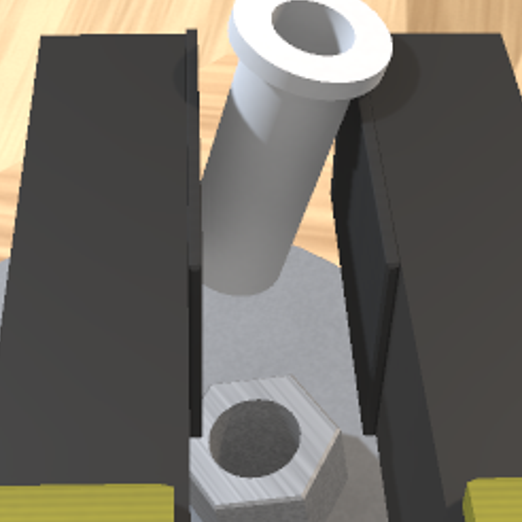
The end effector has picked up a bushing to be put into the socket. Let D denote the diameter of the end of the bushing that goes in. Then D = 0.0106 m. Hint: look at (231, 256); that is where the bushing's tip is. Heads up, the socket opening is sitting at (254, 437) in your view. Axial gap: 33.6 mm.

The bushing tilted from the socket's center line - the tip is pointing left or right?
left

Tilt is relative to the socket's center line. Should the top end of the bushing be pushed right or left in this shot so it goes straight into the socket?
Left.

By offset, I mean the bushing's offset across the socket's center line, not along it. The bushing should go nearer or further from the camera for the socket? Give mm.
Further, 1.2 mm.

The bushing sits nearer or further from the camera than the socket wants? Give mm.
Nearer, 1.2 mm.

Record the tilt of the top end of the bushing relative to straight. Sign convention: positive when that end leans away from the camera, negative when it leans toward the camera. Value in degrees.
-3.9°

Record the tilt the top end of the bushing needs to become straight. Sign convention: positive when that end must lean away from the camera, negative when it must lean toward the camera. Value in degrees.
3.9°
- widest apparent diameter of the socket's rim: 93 px
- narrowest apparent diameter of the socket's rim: 77 px
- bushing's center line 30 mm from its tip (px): (312, 29)
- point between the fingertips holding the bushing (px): (267, 114)
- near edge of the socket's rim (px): (263, 476)
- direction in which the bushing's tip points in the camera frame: [-0.23, 0.69, 0.68]
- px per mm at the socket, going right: 8.3
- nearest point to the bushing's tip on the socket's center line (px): (211, 251)
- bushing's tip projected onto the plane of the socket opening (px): (271, 442)
